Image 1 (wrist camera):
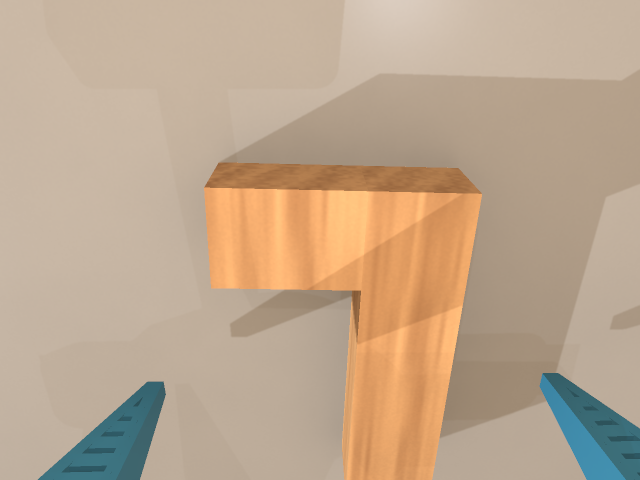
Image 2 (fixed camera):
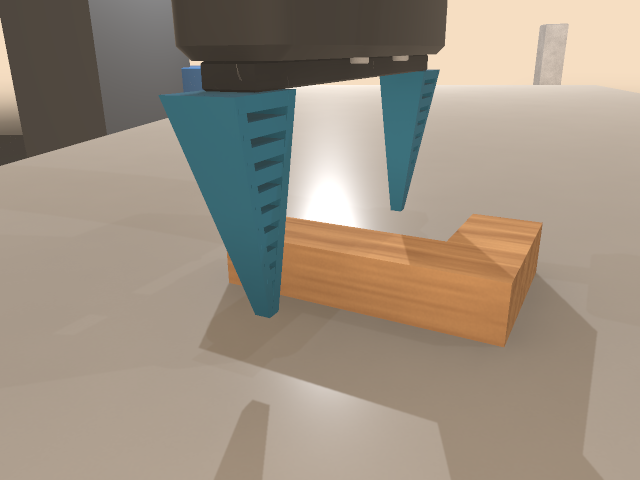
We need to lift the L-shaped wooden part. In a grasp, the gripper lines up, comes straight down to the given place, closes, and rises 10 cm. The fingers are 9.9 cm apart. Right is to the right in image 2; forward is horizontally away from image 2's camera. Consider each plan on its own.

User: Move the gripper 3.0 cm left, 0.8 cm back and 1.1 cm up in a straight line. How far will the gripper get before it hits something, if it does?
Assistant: All the way

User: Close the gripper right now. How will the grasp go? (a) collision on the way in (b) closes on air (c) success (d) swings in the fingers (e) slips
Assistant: c

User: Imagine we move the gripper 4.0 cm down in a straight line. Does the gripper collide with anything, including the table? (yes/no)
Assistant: yes

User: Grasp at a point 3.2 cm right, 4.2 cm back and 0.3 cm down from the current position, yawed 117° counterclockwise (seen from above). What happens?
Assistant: It slips out as the fingers close.

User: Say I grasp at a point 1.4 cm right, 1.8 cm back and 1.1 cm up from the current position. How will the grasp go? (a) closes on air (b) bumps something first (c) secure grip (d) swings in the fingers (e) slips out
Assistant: a

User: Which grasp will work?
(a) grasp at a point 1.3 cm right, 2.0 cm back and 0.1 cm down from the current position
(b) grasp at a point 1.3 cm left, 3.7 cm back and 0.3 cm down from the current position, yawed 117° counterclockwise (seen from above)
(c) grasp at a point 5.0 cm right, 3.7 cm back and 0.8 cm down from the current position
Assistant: (a)
